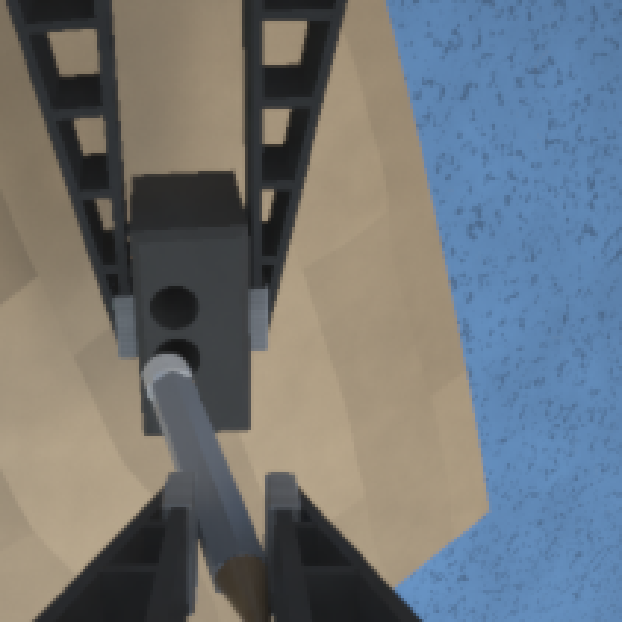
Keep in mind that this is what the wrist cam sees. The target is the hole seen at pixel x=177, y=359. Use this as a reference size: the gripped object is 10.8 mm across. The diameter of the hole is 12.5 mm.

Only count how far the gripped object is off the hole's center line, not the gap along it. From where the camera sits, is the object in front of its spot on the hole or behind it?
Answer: in front
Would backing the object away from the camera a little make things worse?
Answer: No
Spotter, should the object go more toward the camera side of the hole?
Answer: No
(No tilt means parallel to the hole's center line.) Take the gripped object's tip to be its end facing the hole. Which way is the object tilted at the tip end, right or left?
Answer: Left
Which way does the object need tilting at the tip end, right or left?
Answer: Right
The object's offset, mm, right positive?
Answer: -3.1 mm
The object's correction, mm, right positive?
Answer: 3.1 mm
